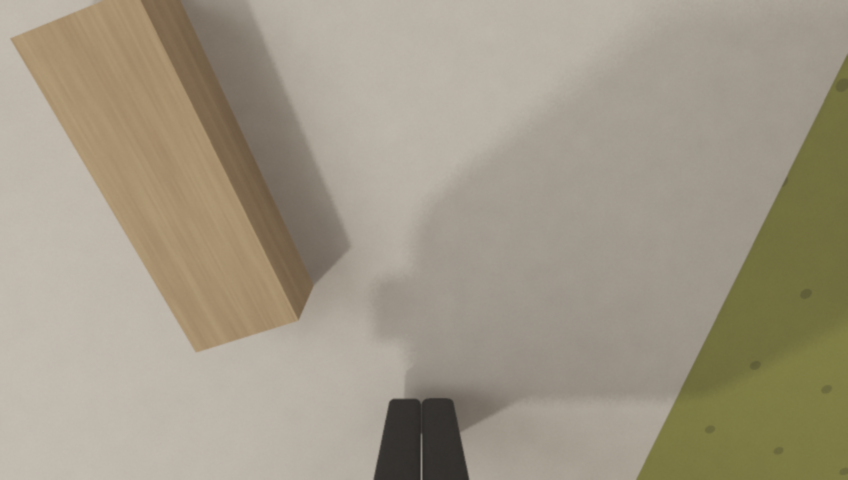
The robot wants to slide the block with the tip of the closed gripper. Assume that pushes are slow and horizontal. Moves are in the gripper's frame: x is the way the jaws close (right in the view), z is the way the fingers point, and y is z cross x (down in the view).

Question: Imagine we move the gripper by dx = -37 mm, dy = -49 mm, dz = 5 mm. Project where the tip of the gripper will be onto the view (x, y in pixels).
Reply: (237, 231)

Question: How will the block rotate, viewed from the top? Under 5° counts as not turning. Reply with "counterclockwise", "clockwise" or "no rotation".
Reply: no rotation

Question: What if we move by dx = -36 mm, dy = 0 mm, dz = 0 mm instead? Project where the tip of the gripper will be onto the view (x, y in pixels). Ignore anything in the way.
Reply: (269, 428)

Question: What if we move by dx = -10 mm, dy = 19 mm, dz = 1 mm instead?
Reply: (383, 478)
